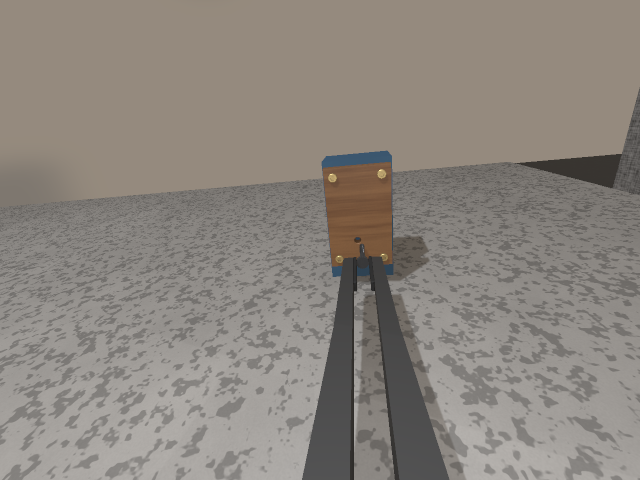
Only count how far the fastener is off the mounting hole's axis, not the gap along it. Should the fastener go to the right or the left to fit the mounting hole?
It should go to the left.

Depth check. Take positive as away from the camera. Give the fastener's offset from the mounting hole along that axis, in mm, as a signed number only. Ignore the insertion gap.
+2.8

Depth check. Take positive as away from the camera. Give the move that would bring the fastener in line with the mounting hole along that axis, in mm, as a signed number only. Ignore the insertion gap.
-2.8
